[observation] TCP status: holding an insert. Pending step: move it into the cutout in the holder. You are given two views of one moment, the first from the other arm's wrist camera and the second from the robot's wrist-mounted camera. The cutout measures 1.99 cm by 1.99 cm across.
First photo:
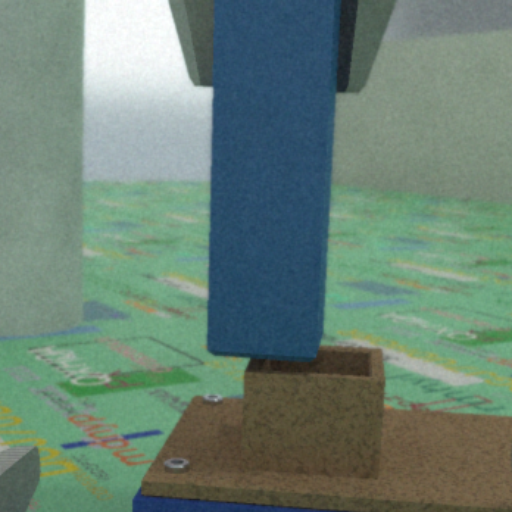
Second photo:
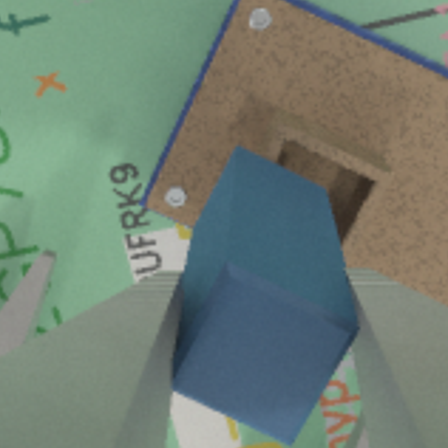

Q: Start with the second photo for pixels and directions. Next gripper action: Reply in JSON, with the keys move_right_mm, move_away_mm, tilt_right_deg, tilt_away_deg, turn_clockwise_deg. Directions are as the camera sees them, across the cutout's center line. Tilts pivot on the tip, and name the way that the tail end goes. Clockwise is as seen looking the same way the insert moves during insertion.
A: {"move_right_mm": 10.2, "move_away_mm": 1.3, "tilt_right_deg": 0, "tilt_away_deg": 0, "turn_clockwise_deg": -2}

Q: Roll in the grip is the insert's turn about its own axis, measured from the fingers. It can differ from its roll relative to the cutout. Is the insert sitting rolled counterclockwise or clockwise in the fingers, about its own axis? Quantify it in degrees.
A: Clockwise, 28 deg
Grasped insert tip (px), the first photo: (267, 347)
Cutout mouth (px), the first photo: (317, 359)
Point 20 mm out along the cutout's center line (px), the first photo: (322, 256)
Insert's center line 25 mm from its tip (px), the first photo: (272, 214)
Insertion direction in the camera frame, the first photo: [-0.03, 0.97, 0.24]
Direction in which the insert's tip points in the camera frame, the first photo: [-0.03, 0.97, 0.25]
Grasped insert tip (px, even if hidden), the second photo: (258, 206)
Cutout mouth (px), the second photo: (309, 204)
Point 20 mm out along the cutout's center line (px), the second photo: (315, 233)
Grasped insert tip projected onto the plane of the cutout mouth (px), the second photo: (258, 203)
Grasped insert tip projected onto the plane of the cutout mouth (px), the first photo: (266, 361)
